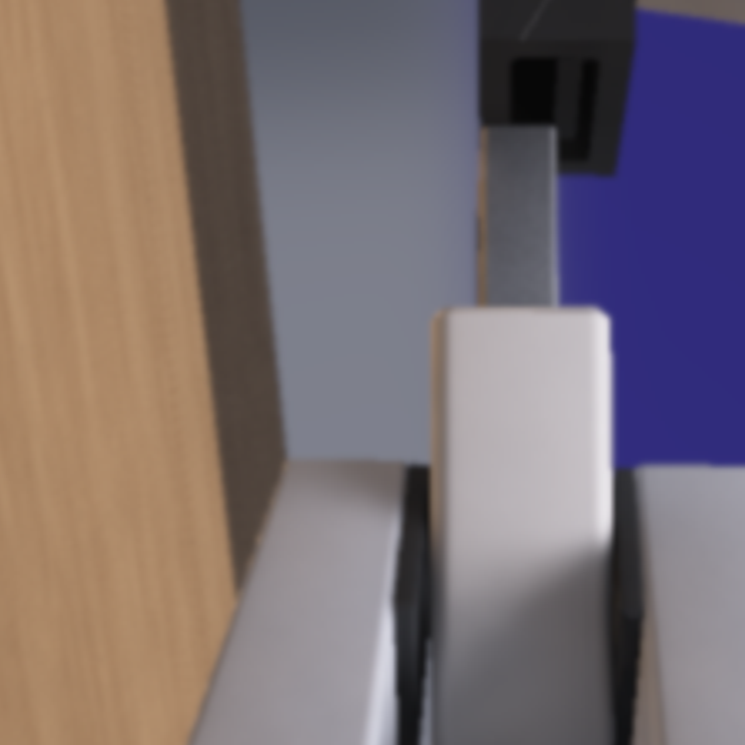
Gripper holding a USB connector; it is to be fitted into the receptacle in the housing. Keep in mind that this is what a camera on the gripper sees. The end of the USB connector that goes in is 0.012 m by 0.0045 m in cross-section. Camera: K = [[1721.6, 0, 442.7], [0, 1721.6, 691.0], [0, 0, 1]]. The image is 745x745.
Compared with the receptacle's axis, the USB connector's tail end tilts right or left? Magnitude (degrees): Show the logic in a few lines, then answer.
Tip at (514, 169)
30 mm back along its center line: (516, 630)
If it were straight, that would be at (501, 630)
The difference has a component of 14.7 px right
At about 16.4 px/mm, that's 14.7 / 16.4 = 0.9 mm
Its tail end leans asin(0.9 / 30) = 2° that way, so its tip points left
Answer: Right, 2 deg
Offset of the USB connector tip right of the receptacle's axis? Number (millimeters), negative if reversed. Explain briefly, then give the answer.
Tip at (514, 169), receptacle at (551, 112)
Gap along the axis ≈ 0.2 mm
Pushed straight in, it lands at (514, 166)
Its miss has a component of 36.1 px left
Scale that way ≈ 16.19 px/mm
Offset = 36.1 / 16.19 = 2.2 mm
Answer: -2.2
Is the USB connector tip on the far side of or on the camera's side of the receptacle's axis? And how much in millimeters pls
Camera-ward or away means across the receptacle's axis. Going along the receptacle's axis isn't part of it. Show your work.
Tip at (514, 169), receptacle at (551, 112)
Gap along the axis ≈ 0.2 mm
Pushed straight in, it lands at (514, 166)
Its miss has a component of 53.7 px away from the camera
Scale that way ≈ 7.75 px/mm
Offset = 53.7 / 7.75 = 6.9 mm
Answer: Far side, 6.9 mm
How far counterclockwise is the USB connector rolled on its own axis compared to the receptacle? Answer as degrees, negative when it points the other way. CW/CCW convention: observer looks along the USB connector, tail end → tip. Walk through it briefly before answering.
Across its tip, its midline runs from (478, 169) to (549, 169)
Matched to the receptacle, that would run from (478, 169) to (549, 168)
So it's rolled about 2° clockwise
Answer: -2
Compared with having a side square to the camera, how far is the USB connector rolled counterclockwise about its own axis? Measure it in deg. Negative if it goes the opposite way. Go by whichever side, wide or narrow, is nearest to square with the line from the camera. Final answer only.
-3
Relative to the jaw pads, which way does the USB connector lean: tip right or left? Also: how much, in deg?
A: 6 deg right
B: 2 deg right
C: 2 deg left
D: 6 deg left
C
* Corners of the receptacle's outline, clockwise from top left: (509, 56), (601, 57), (588, 162), (508, 161)
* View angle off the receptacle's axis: 62 deg
